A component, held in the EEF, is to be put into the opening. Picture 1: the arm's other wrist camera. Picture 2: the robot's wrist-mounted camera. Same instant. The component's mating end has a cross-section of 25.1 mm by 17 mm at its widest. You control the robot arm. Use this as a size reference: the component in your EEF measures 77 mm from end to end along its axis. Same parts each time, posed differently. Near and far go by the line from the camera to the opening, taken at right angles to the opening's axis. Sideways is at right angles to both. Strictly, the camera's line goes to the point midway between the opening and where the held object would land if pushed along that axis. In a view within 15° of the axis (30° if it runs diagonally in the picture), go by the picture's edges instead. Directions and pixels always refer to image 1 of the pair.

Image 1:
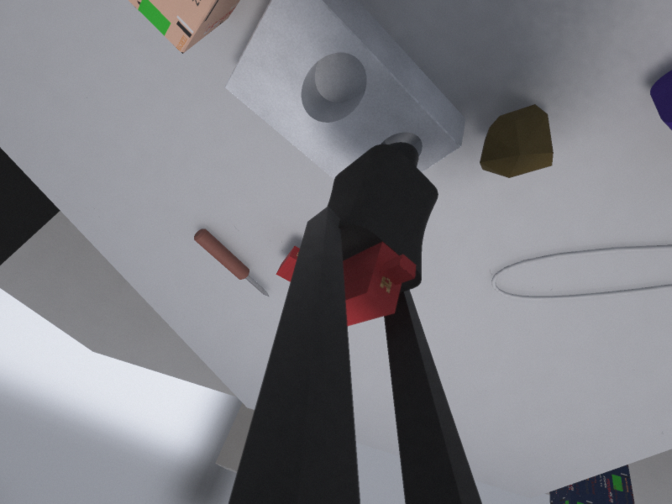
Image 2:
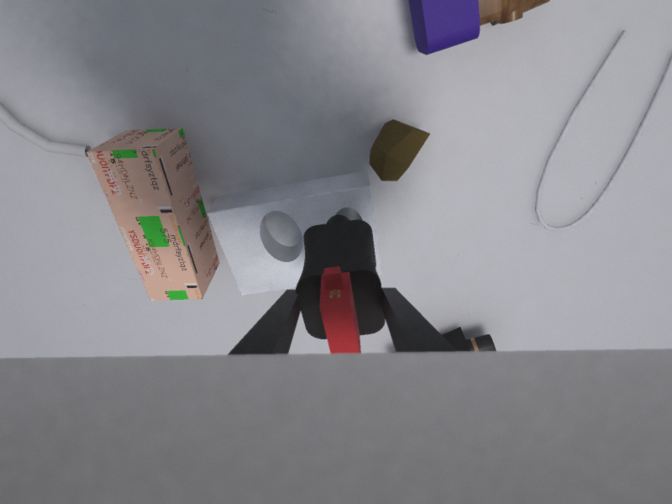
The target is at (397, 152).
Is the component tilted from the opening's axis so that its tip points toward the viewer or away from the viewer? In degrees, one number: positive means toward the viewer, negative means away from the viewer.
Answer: 0
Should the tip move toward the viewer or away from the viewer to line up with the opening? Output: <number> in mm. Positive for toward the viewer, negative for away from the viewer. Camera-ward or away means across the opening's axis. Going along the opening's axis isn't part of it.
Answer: -7.1
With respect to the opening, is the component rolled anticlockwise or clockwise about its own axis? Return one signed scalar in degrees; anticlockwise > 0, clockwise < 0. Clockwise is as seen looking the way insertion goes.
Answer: -1
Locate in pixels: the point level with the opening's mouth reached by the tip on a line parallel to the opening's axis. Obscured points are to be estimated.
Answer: (400, 139)

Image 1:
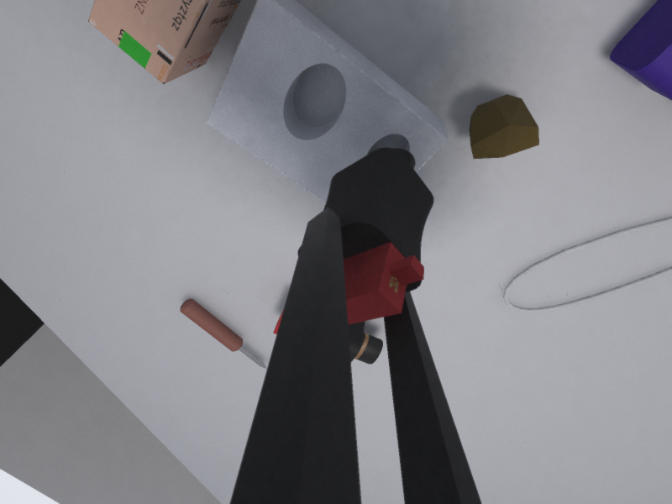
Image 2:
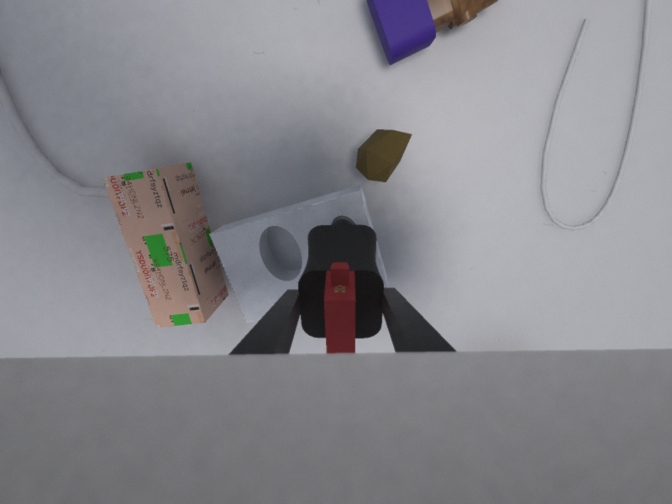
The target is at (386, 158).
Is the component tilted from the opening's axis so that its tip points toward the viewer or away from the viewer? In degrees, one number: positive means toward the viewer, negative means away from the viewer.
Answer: 10
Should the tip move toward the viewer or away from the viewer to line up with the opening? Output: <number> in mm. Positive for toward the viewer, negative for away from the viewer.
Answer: -2.2
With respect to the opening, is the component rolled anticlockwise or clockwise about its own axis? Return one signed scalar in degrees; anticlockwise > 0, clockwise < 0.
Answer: -17
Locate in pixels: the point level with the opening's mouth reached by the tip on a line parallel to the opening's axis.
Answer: (390, 154)

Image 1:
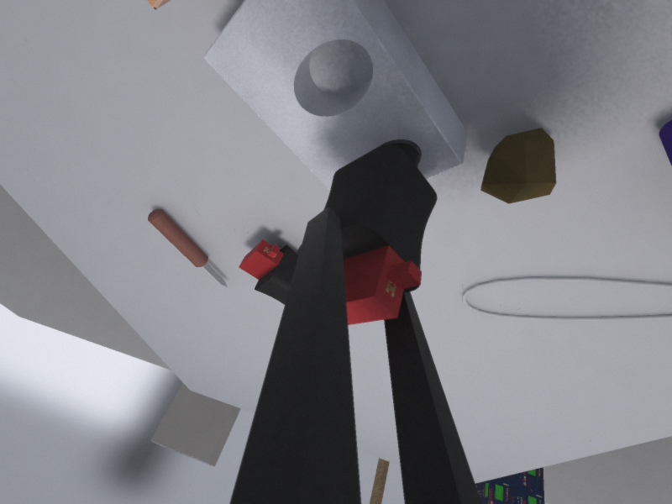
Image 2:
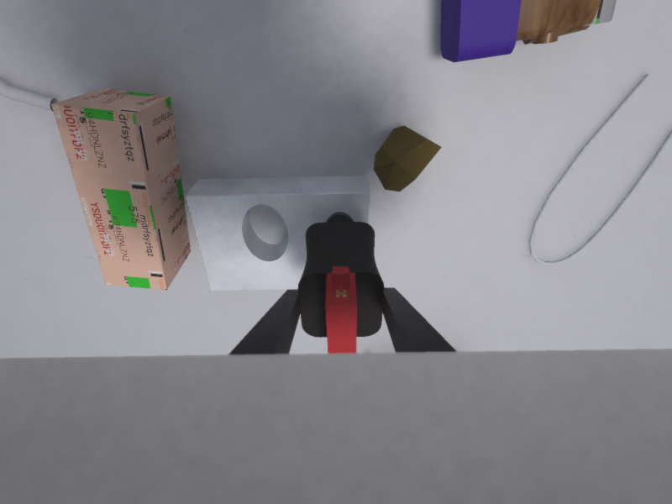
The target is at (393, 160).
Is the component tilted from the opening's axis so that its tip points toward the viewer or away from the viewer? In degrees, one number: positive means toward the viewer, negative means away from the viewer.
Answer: 0
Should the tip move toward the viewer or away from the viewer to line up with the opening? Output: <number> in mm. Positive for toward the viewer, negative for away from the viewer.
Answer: 0.0
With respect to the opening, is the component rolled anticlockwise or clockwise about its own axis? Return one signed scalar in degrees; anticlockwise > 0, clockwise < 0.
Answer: 0
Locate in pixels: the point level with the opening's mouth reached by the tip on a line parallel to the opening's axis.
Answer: (393, 160)

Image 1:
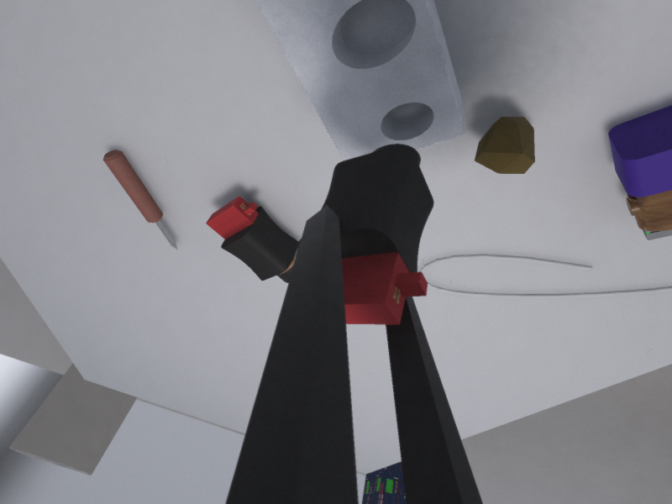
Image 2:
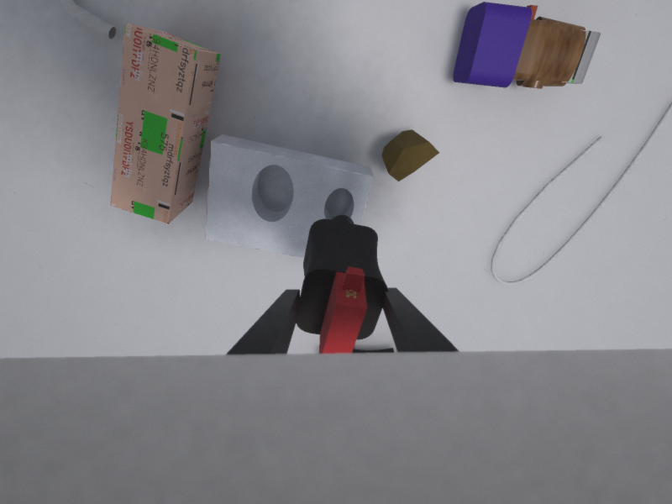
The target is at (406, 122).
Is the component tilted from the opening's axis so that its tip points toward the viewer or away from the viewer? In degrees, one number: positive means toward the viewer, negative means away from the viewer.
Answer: 5
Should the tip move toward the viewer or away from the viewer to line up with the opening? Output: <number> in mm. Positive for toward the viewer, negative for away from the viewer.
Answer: 2.8
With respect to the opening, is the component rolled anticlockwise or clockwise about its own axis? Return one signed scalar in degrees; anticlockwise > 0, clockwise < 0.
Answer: 0
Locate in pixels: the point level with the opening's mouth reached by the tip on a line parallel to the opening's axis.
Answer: (399, 126)

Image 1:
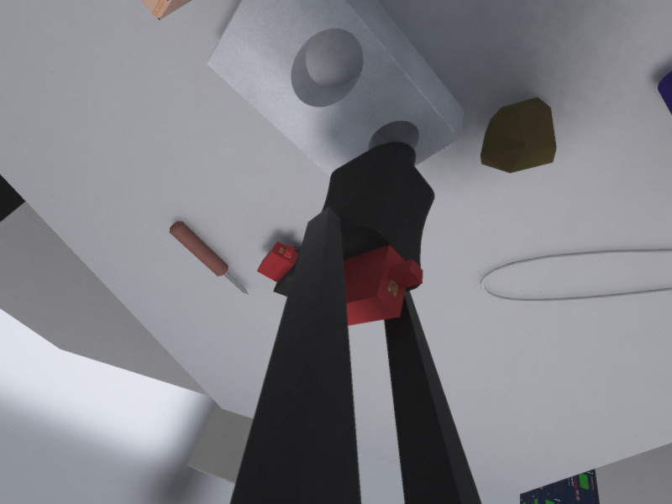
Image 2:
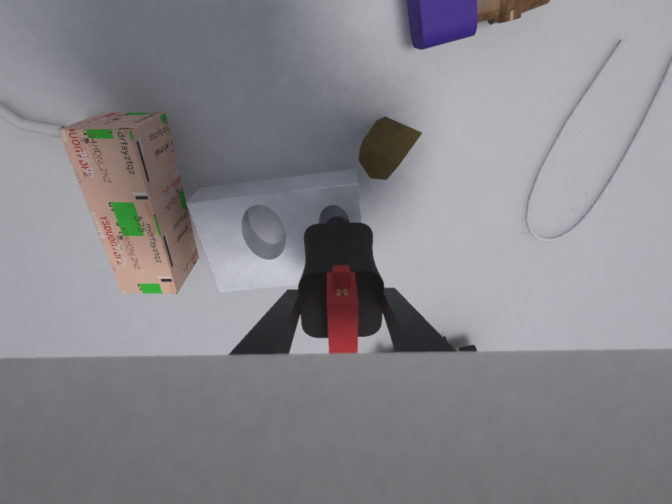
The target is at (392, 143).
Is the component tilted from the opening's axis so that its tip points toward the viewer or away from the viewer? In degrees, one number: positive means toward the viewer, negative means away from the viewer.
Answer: 1
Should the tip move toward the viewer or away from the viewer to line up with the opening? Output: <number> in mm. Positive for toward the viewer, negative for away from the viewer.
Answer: 1.8
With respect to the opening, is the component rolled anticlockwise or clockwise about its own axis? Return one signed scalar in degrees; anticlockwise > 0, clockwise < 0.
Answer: -6
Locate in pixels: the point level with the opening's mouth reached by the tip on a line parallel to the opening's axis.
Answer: (393, 147)

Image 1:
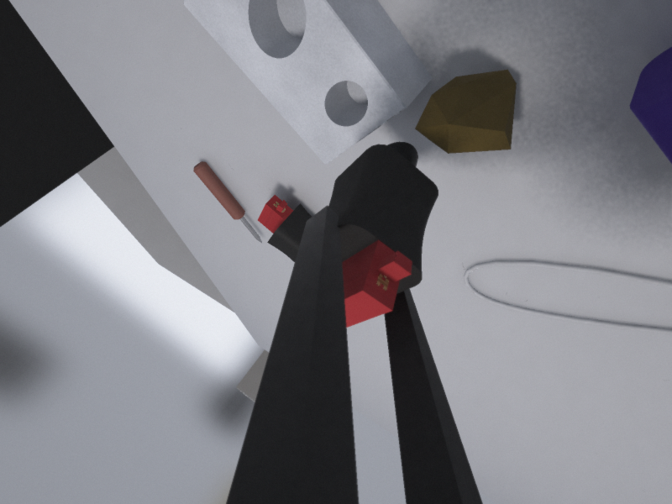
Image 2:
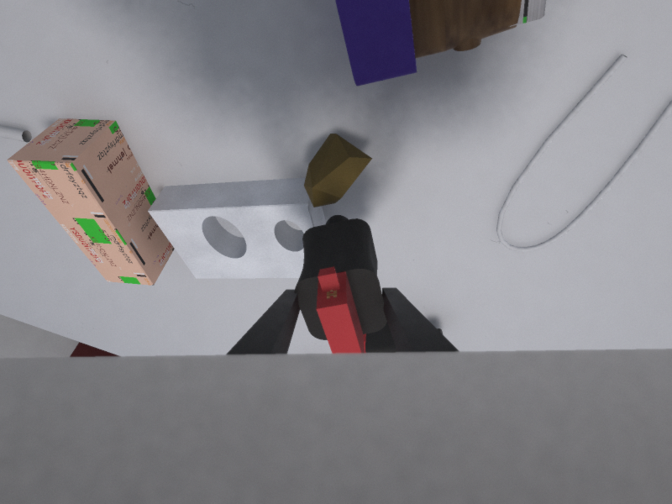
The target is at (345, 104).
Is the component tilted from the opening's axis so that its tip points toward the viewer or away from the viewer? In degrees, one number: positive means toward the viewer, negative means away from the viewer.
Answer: -12
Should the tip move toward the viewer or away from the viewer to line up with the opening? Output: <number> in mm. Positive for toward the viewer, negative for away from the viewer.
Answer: 0.4
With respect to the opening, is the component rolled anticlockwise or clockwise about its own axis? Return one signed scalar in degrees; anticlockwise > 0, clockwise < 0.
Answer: 5
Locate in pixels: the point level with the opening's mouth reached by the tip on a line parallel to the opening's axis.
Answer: (397, 157)
